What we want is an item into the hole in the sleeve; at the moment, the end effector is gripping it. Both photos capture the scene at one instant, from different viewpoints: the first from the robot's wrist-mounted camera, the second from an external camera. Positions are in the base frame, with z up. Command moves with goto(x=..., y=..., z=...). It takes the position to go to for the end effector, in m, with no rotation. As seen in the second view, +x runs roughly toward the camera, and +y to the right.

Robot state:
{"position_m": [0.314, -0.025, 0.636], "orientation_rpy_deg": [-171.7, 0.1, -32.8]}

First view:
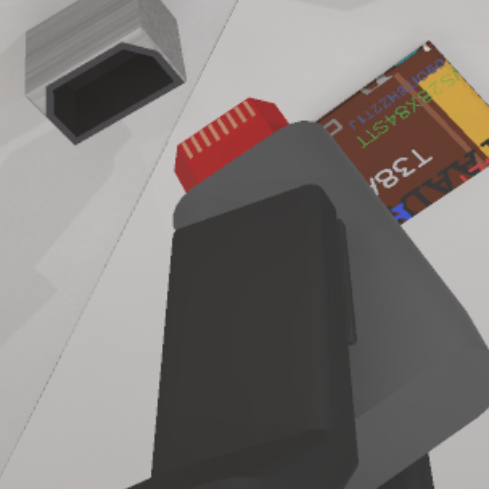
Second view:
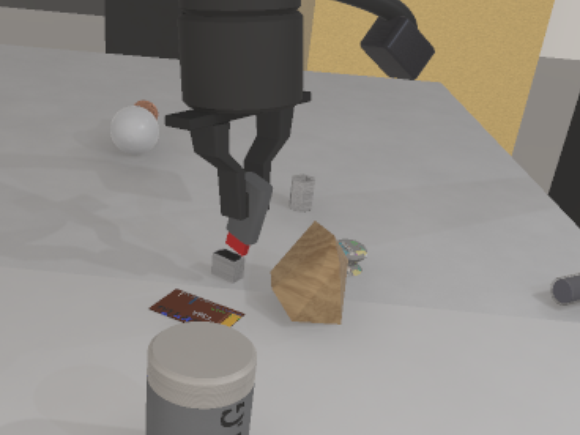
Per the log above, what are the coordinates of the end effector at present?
[0.314, -0.025, 0.636]
